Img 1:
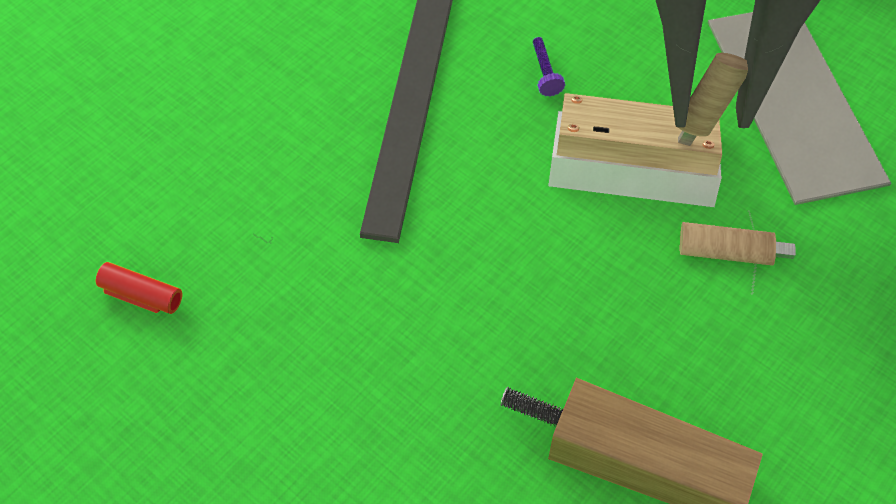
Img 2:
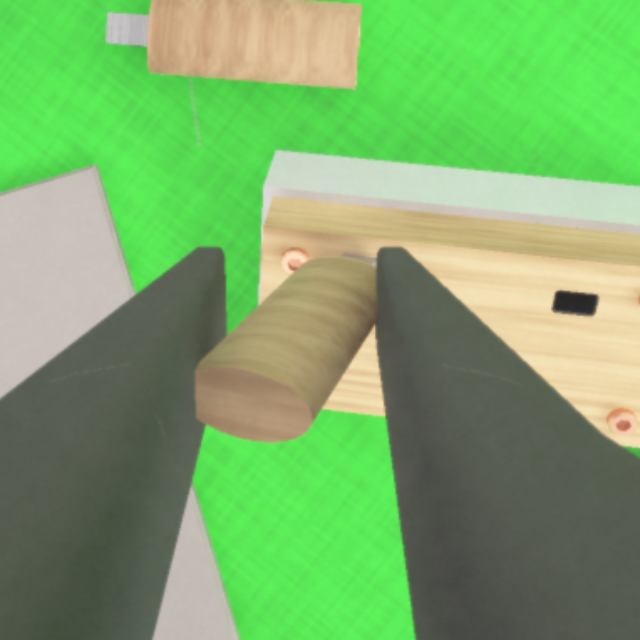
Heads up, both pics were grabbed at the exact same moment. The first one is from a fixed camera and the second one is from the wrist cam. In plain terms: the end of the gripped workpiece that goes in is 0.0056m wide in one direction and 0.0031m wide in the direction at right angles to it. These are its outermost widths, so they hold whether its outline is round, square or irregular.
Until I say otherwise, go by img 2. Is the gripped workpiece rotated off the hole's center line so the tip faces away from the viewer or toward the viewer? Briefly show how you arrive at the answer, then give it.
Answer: Tip at (359, 264)
30 mm back along its center line: (294, 342)
If it were straight, that would be at (348, 397)
The difference has a component of 51.0 px toward the viewer
At about 6.74 px/mm, that's 51.0 / 6.74 = 7.6 mm
Its rear end leans asin(7.6 / 30) = 15° that way, so its tip points away from the viewer
So: Away

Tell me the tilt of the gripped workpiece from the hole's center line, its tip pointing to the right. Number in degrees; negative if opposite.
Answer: 10

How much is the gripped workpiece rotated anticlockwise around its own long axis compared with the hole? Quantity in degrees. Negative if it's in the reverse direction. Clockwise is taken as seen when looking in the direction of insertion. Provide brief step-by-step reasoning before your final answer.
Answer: Across its tip, its midline runs from (342, 261) to (377, 266)
Matched to the hole, that would run from (342, 260) to (376, 268)
So it's rolled about 4° anticlockwise
So: 4

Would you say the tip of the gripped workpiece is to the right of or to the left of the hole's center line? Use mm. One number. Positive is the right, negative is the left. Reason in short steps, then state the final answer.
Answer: Tip at (359, 264), hole at (575, 303)
Gap along the axis ≈ 1.0 mm
Pushed straight in, it lands at (360, 260)
Its miss has a component of 207.7 px to the left
Scale that way ≈ 6.45 px/mm
Offset = 207.7 / 6.45 = 32.2 mm
So: -32.2

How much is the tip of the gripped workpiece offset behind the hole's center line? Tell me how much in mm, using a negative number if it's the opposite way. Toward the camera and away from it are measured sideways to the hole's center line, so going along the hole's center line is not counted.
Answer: -11.8

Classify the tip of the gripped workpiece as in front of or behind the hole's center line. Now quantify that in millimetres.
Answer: In front, 11.8 mm

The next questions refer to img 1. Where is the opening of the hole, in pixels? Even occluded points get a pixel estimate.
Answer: (601, 129)

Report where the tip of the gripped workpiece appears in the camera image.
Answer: (684, 142)

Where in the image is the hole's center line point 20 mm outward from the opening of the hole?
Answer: (608, 87)

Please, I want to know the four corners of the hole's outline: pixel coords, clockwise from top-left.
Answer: (593, 126), (608, 128), (608, 132), (593, 131)

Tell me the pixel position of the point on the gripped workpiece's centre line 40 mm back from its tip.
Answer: (727, 71)

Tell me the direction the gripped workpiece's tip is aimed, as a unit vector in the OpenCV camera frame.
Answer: [-0.25, 0.60, 0.76]

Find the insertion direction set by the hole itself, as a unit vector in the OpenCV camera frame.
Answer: [-0.05, 0.79, 0.62]

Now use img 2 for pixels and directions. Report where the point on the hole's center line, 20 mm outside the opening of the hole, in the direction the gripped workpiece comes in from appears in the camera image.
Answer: (605, 391)

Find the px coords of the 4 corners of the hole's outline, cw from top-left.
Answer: (557, 291), (598, 295), (593, 315), (552, 311)

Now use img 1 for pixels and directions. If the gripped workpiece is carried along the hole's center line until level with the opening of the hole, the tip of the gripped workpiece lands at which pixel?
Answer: (683, 144)

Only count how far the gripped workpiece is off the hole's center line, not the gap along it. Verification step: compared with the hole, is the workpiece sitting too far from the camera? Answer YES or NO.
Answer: NO

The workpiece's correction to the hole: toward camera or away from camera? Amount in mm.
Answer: Away from camera, 0.7 mm.

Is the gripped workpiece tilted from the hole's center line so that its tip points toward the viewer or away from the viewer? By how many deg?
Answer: Away, 11°
